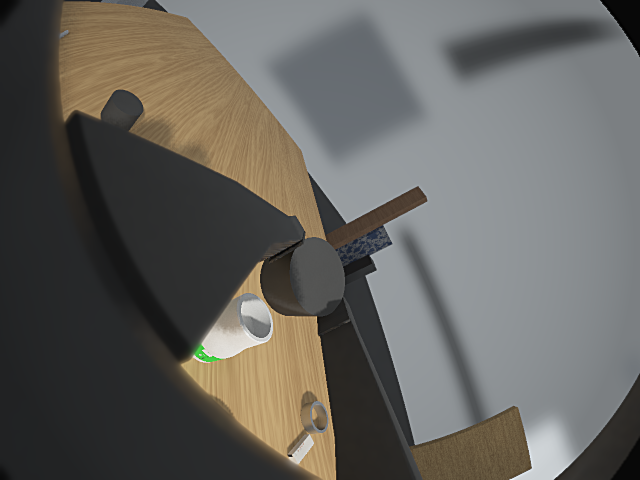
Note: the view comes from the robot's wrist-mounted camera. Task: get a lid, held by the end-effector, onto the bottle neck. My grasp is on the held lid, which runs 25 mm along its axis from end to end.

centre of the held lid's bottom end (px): (289,281)
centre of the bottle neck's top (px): (256,317)
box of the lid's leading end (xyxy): [259, 247, 313, 316]
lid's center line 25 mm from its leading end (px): (320,276)
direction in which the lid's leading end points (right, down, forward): [-0.70, 0.21, 0.68]
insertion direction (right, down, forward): [-0.84, 0.45, 0.31]
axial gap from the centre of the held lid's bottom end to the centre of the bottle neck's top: 35 mm
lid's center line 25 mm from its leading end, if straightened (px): (325,263)
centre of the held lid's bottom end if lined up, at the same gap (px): (299,299)
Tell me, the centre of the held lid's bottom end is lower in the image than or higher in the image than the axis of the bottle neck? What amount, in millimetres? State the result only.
higher, 12 mm
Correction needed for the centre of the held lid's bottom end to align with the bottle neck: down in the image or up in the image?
down
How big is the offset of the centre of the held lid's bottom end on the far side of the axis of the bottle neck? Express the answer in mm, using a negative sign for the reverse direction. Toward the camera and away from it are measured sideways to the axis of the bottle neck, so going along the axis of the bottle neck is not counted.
-3
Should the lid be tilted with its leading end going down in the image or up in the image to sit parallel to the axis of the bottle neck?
down
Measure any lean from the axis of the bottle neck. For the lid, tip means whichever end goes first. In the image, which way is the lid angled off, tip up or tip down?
Tip up
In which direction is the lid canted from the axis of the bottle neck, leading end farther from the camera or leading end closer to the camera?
farther
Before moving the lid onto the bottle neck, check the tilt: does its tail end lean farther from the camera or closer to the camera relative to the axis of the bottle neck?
closer
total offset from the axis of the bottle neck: 13 mm
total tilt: 27°
